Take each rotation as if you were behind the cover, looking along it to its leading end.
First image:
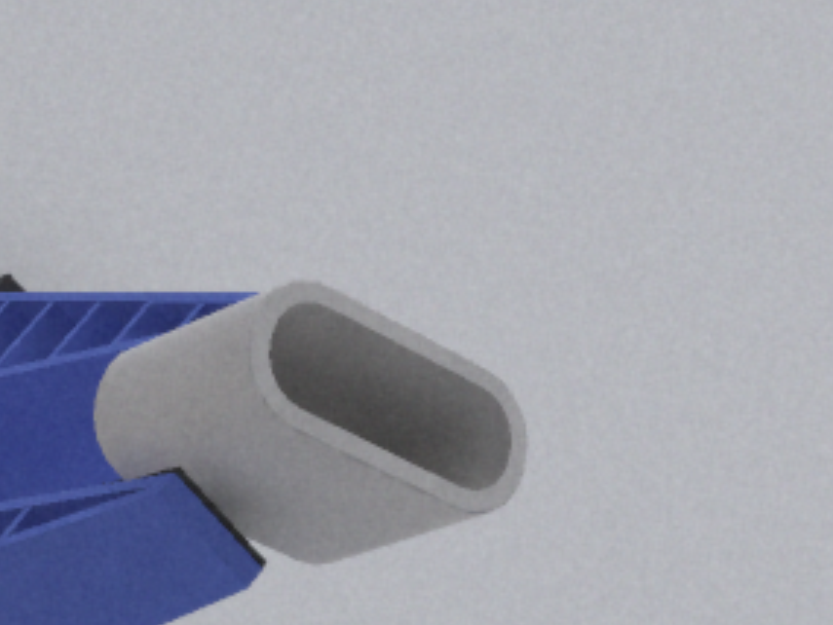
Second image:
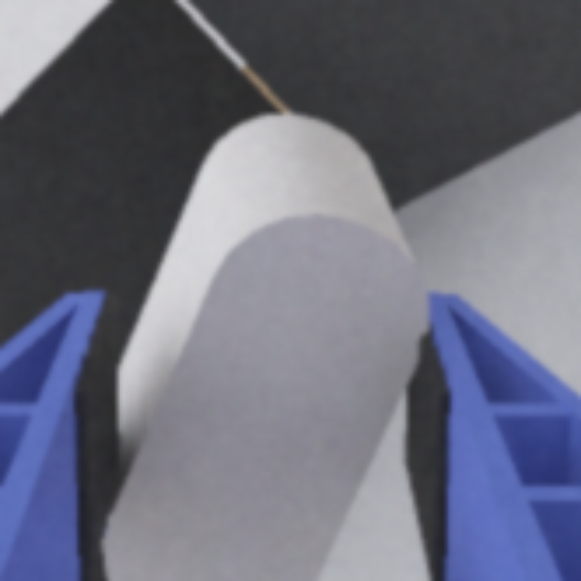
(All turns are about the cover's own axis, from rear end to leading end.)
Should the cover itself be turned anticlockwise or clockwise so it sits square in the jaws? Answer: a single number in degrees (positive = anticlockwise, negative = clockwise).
22.2

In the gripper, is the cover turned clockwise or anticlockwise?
clockwise
